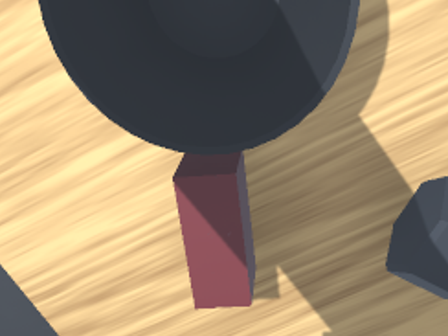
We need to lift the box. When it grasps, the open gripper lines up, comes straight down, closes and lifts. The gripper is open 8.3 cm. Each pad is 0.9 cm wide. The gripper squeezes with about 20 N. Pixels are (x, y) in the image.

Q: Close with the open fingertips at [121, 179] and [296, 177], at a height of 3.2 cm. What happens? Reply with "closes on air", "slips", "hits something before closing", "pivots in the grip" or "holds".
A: holds
